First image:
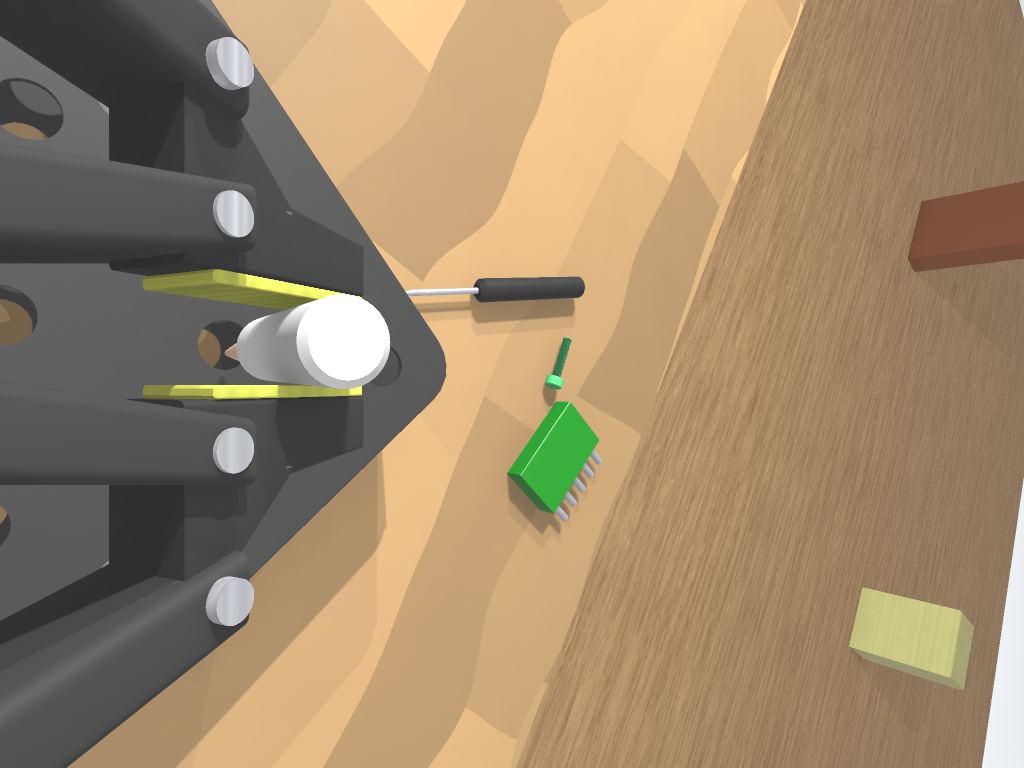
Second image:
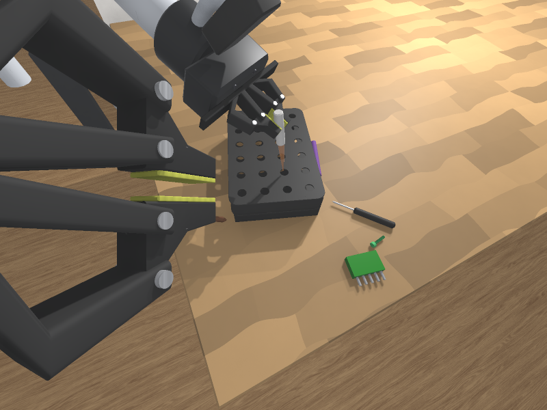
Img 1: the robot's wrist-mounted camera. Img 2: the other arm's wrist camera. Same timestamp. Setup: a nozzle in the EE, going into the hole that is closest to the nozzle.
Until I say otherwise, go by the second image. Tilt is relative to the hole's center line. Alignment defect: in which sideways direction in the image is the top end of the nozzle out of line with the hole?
Left
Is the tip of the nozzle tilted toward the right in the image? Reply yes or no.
yes
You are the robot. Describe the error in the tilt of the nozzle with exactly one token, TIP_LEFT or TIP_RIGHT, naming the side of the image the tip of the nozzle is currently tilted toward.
TIP_RIGHT
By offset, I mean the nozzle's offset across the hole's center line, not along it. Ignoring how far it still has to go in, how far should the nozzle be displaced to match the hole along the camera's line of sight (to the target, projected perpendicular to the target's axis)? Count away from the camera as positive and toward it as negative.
+2 mm
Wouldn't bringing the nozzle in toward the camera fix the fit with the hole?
No
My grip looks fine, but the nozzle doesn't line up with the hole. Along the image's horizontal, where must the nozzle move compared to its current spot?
To the right of it.
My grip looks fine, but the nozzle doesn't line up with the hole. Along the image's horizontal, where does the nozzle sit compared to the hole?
To the left of it.
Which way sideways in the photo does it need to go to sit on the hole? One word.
right
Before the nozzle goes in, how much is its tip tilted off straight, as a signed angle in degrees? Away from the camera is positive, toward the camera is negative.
-2°
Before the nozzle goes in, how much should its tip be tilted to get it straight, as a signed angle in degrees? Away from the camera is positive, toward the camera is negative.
+2°
